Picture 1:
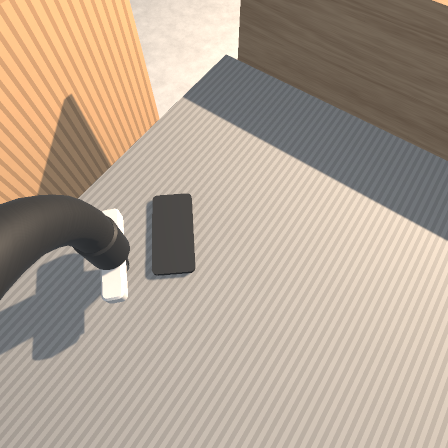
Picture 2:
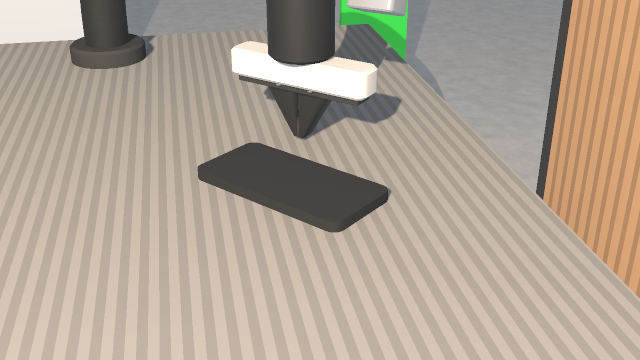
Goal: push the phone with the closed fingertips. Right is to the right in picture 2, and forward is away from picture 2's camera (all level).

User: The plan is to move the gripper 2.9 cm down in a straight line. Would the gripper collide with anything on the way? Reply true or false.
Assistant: true
